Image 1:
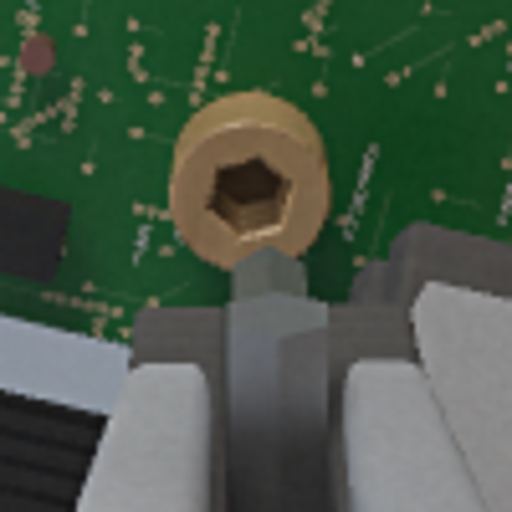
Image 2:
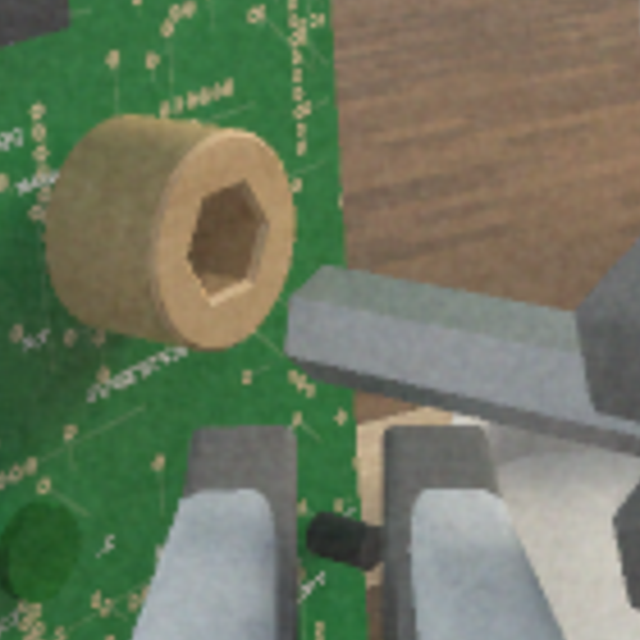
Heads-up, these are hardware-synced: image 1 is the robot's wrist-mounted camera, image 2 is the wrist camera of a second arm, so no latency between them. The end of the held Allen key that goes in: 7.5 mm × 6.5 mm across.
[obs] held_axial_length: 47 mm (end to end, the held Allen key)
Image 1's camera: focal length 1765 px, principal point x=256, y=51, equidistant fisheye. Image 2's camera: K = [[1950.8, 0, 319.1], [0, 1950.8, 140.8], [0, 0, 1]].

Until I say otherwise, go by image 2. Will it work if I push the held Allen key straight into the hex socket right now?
No. Twist the held Allen key 15 degrees clockwise, as seen from its back end. Shift the held Allen key 4.0 mm up in the image and 2.4 mm away from the camera. Then guide it straight in.
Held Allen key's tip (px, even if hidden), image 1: x=268, y=281
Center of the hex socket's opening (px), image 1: x=250, y=199
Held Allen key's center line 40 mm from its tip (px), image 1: x=277, y=496
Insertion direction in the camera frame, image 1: [-0.01, -0.25, 0.97]
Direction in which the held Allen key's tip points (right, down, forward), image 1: [-0.01, -0.25, 0.97]
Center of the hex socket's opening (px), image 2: x=229, y=242
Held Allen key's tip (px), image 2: x=313, y=321
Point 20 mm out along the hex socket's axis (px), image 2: x=476, y=289
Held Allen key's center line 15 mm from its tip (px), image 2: x=513, y=364
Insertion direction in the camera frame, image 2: [-0.80, -0.11, 0.60]
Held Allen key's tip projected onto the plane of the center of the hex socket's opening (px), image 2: x=195, y=295
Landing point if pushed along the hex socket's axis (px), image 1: x=266, y=242
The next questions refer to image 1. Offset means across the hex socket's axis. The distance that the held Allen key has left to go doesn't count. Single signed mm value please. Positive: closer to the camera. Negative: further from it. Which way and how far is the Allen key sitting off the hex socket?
-4.4
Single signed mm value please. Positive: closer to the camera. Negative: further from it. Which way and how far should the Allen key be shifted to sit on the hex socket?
4.4
